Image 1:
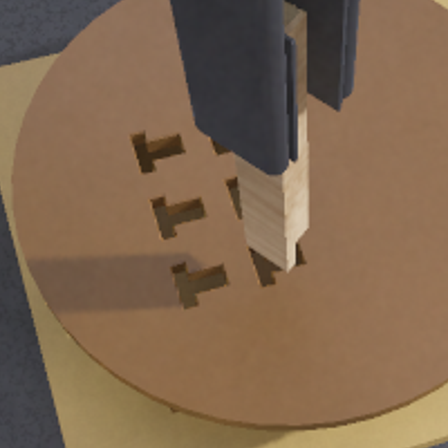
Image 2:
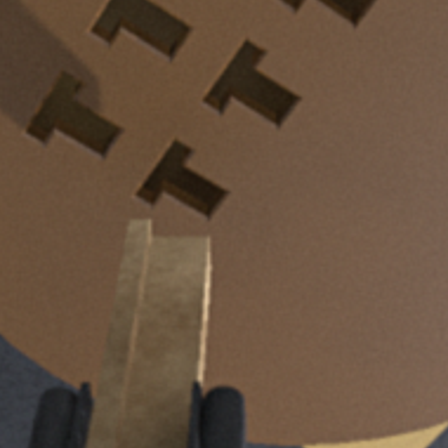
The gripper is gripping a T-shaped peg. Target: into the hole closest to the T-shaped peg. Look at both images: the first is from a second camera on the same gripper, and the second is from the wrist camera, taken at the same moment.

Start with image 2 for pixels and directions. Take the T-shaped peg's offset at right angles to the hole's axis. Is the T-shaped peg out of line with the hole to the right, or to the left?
left
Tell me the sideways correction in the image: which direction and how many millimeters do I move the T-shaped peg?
Right, 1.9 mm
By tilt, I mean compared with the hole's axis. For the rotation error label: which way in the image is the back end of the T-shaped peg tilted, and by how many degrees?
Left, 2°
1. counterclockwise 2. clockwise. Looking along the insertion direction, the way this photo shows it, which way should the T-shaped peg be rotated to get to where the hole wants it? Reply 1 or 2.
2
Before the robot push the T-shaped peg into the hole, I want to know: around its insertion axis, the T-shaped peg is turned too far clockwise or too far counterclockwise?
Too far counterclockwise
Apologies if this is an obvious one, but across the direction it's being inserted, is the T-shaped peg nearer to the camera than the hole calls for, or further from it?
further
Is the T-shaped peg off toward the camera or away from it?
away
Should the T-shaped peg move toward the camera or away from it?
toward
